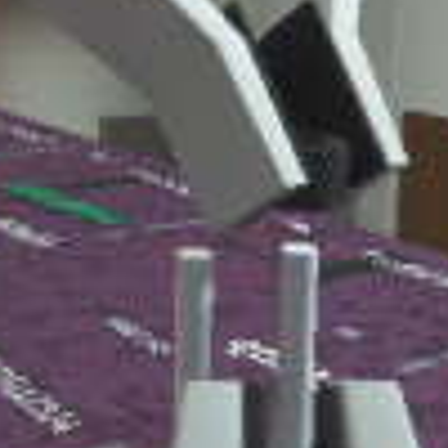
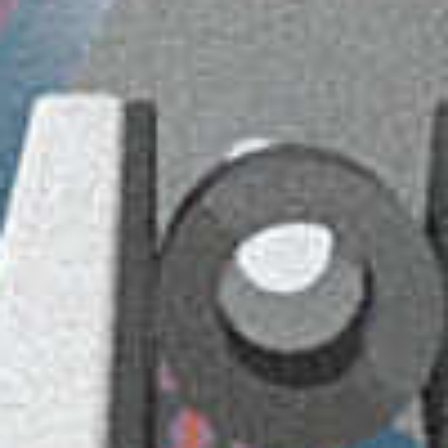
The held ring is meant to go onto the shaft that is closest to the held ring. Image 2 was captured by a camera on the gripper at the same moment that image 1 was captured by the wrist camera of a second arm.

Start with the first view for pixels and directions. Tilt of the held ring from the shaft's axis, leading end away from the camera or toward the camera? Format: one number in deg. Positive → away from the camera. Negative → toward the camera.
0
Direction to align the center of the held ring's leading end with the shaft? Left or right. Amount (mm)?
0.5 mm right
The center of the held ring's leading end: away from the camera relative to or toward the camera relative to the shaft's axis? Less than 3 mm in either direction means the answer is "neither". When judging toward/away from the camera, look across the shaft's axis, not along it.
neither
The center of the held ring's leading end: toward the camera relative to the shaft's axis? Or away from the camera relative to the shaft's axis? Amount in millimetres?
0.5 mm away
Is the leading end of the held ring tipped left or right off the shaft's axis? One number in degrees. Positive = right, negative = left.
0
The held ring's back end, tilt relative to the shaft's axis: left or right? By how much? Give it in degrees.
0 deg
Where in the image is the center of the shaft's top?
[299, 248]
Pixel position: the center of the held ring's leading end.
[298, 199]
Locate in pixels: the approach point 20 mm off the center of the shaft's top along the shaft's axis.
[304, 130]
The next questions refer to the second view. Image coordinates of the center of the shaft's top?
[282, 243]
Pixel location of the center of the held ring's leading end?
[289, 276]
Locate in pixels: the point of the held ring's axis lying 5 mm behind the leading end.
[294, 291]
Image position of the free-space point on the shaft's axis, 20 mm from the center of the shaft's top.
[301, 299]
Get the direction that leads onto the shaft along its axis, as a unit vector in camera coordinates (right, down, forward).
[0.00, 0.07, 1.00]
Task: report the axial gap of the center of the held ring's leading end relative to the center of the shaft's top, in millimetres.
8.2
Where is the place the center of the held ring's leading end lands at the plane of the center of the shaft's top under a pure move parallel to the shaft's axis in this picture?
[282, 254]
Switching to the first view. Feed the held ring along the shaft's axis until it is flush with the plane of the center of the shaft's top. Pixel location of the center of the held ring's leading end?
[296, 247]
